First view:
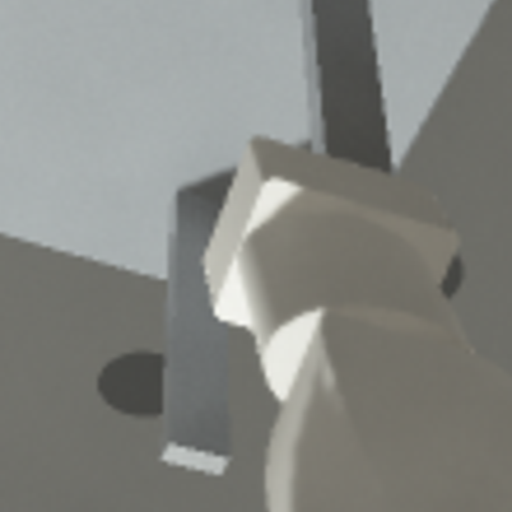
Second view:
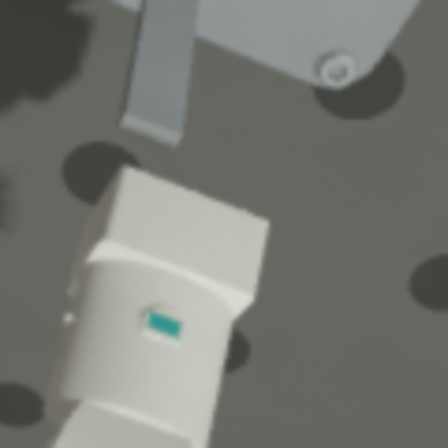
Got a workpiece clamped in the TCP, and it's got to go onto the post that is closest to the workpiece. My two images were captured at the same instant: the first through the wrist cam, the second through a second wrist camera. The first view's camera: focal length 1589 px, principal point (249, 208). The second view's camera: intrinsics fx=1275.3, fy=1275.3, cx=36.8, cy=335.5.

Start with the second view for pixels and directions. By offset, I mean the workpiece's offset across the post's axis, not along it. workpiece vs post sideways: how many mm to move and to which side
4.7 mm, left
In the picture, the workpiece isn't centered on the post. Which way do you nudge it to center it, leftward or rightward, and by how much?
Leftward, 4.7 mm
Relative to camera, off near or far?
Far
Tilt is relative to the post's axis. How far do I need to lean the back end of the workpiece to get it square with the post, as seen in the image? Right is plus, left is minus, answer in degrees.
5°
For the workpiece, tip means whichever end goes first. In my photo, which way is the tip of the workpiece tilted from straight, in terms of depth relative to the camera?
Toward the camera
